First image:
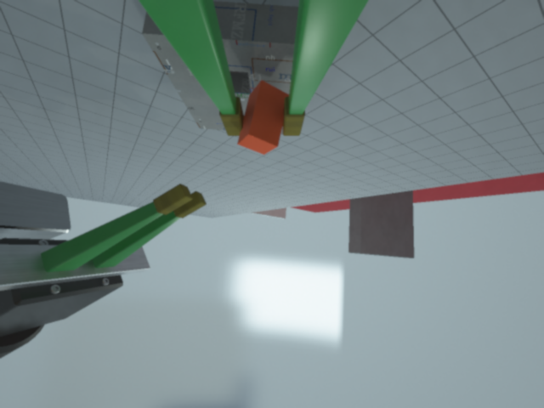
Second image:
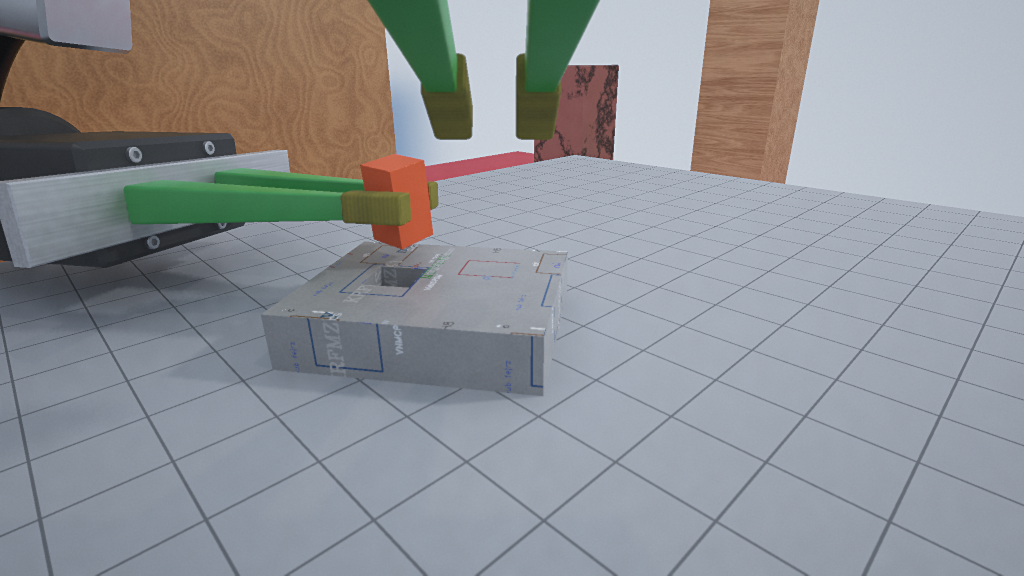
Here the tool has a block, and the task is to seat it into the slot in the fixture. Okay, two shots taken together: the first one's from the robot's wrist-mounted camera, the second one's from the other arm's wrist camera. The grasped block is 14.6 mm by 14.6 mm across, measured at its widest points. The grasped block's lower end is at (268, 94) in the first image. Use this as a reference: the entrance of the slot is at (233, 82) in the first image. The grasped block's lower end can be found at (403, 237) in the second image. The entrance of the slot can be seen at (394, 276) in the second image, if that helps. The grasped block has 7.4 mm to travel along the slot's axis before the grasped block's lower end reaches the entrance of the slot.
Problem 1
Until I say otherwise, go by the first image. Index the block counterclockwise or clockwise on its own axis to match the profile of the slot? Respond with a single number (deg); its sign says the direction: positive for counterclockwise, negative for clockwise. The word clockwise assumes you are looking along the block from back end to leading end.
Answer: 28
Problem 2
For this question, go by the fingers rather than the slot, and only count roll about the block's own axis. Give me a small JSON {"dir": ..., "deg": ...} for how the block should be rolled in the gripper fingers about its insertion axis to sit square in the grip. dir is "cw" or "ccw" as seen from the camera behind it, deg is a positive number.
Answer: {"dir": "ccw", "deg": 28}
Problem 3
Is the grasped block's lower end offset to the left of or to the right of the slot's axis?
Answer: Right
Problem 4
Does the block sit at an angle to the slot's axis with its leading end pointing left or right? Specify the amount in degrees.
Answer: Right, 7 degrees
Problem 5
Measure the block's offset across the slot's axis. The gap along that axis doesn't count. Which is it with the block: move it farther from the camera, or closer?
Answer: Move it farther from the camera, 6 mm.
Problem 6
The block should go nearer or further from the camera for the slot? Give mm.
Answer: Further, 6 mm.
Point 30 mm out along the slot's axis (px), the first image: (226, 138)
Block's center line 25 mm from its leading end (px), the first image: (257, 142)
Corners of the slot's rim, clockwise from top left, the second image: (360, 284), (381, 266), (426, 269), (409, 287)
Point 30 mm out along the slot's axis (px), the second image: (384, 183)
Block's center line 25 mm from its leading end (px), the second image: (393, 167)
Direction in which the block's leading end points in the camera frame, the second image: [0.04, 0.87, 0.49]
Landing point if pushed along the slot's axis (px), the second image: (405, 257)
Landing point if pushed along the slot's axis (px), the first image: (269, 80)
